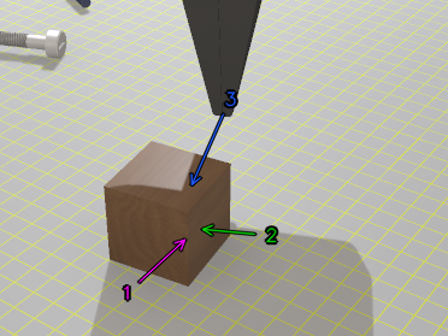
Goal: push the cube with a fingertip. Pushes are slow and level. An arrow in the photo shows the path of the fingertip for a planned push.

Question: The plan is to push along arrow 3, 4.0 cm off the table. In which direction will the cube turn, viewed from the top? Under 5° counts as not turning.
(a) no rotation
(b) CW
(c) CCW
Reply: b
